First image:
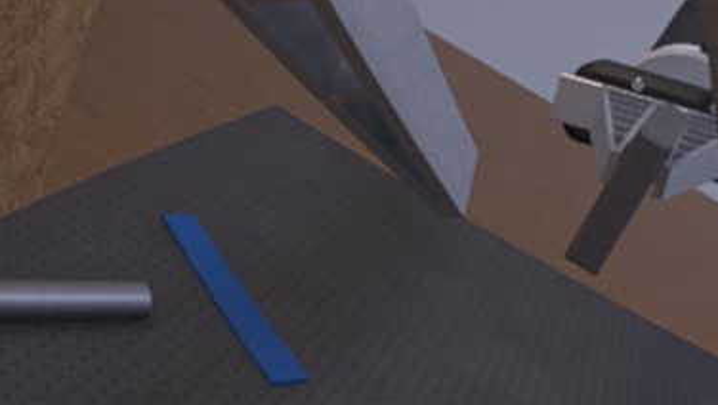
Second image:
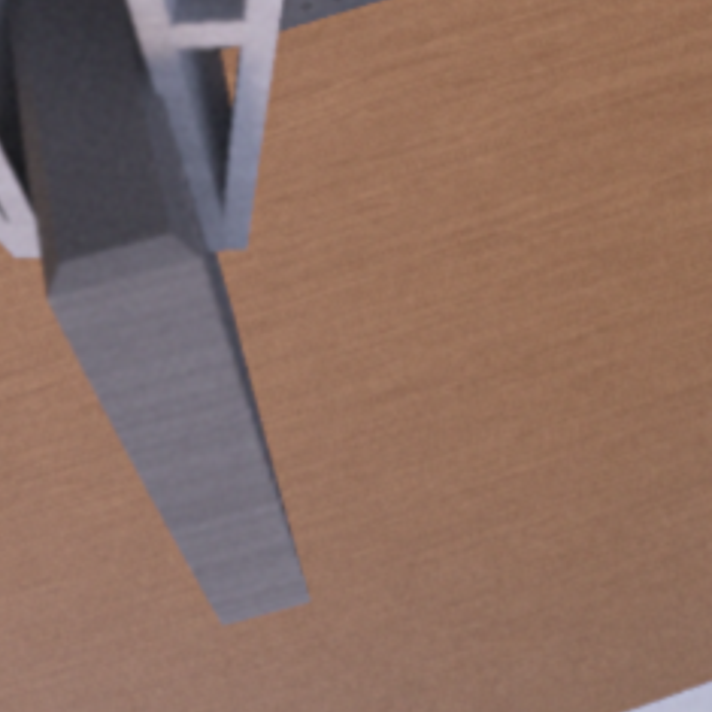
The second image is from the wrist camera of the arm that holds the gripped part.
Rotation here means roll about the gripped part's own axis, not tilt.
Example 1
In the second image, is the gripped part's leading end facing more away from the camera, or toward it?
Away

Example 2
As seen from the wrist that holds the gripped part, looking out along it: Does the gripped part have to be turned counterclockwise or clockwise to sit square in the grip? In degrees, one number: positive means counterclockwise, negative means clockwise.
-15
